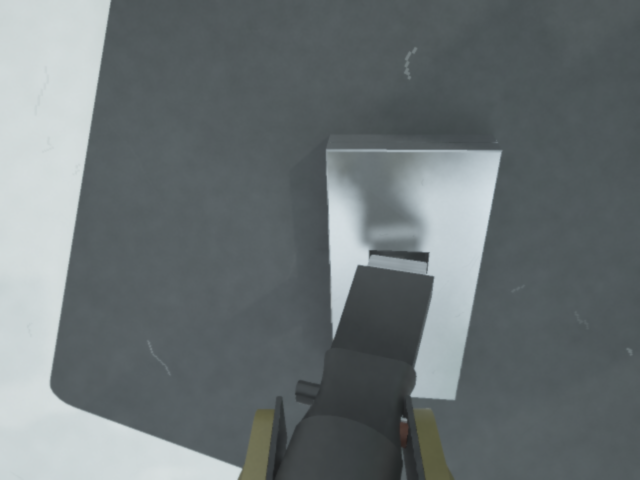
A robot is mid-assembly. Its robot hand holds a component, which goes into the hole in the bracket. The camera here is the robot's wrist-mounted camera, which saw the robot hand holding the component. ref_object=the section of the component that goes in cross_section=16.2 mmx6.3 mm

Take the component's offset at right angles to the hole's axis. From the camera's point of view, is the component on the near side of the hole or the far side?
The near side.
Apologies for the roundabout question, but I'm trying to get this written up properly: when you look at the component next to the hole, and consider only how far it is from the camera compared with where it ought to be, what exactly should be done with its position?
Move it farther from the camera
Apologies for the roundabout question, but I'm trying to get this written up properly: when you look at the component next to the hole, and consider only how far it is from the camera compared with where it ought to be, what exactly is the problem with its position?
It's too close to the camera
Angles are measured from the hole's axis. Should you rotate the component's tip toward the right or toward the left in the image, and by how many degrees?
Toward the left, 11°
